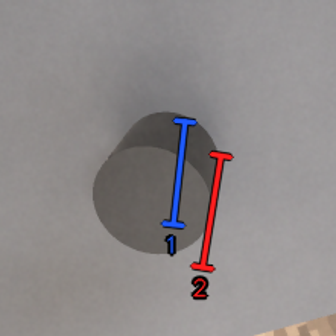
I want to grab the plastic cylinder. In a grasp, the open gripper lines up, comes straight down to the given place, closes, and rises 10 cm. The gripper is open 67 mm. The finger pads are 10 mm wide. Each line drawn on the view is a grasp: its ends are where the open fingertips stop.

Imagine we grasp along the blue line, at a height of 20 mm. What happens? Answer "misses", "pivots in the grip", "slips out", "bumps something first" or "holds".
holds
